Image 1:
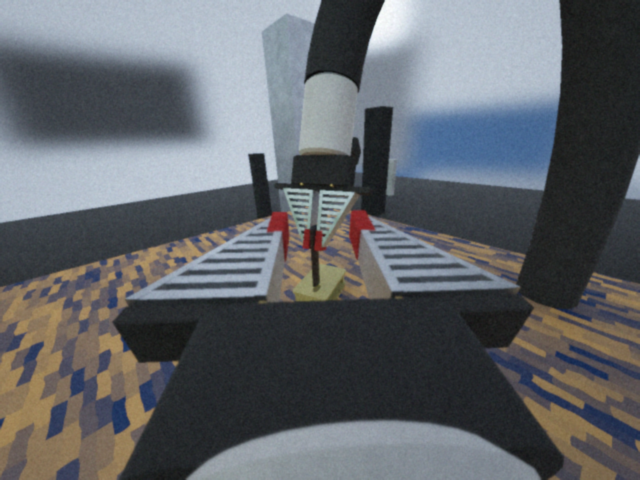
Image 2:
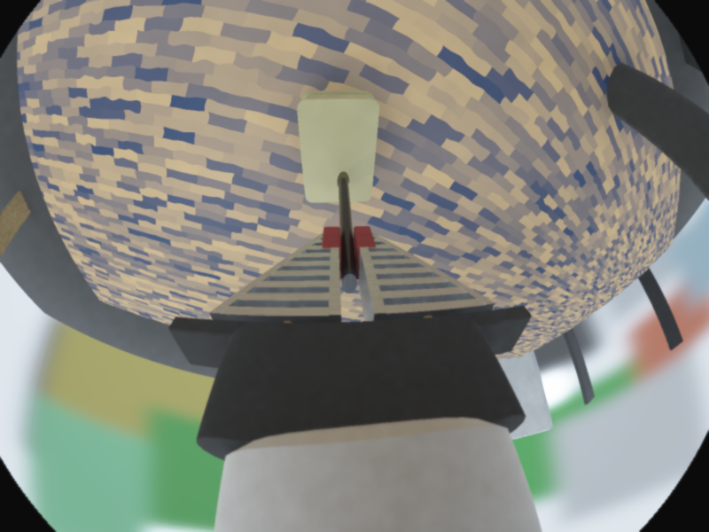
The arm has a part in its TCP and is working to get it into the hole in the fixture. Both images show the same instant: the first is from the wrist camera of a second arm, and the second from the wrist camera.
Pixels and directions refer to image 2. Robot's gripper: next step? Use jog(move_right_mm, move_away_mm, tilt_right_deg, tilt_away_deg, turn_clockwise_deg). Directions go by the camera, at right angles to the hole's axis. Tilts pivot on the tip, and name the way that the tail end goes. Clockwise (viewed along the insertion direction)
jog(0.0, 0.2, 0, 0, 0)
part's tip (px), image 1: x=316, y=283
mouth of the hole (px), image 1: x=316, y=288
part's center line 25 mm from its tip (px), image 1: x=315, y=265
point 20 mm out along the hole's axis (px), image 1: x=315, y=274
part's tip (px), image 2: x=343, y=187
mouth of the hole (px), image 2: x=343, y=182
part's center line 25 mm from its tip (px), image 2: x=345, y=212
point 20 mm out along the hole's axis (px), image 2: x=344, y=200
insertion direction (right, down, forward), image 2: [-0.04, -0.76, 0.64]
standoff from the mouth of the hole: 7 mm
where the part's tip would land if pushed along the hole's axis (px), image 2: x=343, y=181
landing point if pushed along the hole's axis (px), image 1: x=316, y=288
